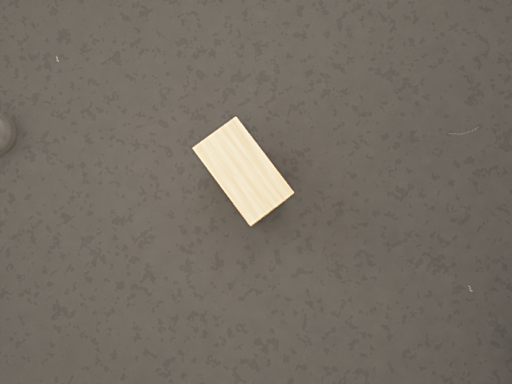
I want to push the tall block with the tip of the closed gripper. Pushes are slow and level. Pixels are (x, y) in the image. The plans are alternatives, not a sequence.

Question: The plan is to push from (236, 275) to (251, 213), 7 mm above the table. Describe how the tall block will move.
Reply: It slides, and turns counterclockwise by about 15° (seen from above).

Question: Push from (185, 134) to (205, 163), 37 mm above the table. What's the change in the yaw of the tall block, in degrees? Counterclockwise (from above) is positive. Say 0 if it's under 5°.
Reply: 15

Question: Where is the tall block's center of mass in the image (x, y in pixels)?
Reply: (244, 178)
